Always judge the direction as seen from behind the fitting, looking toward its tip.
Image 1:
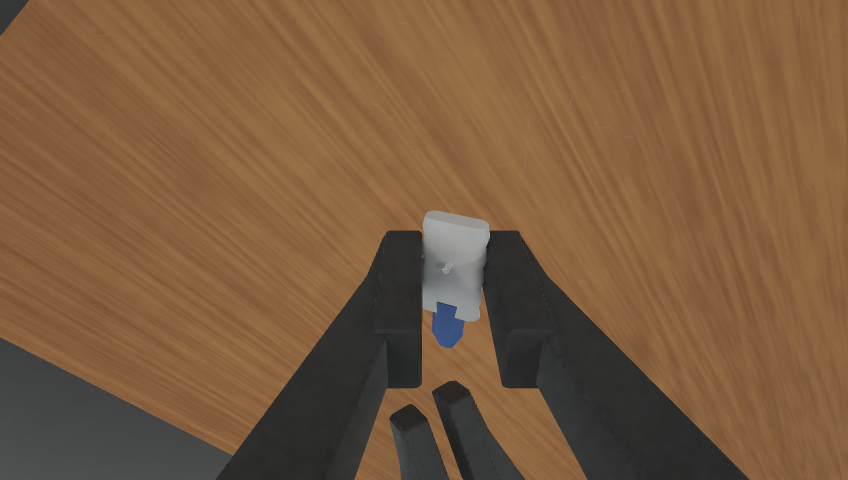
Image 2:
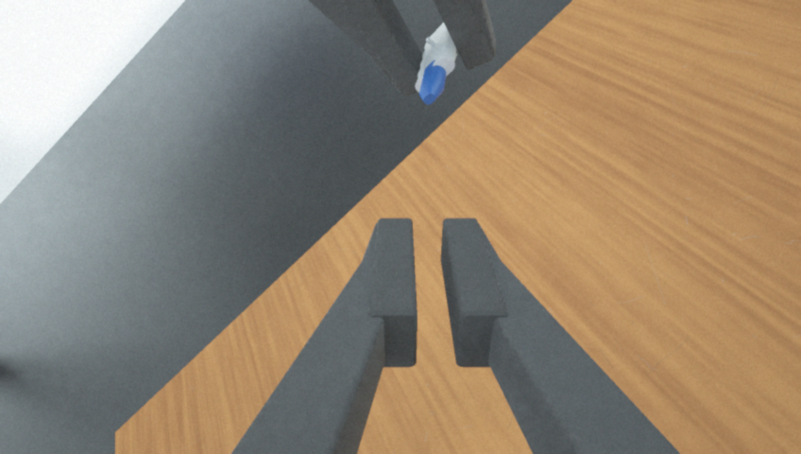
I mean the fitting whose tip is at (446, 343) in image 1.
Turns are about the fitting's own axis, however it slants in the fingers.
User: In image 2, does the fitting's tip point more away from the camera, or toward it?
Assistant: toward
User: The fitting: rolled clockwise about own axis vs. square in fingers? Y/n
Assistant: yes
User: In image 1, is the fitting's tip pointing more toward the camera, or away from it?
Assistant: away
